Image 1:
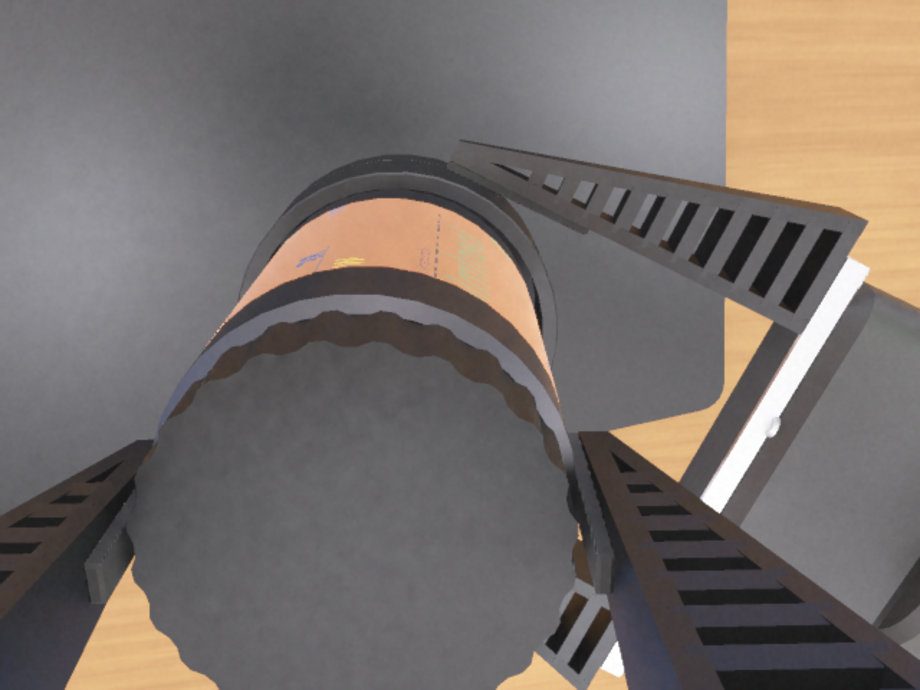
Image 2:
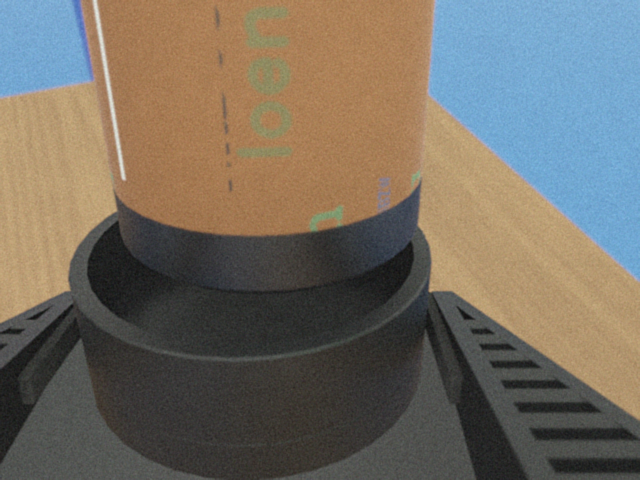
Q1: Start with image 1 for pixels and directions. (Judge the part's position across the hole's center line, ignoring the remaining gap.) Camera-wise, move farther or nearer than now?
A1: Farther
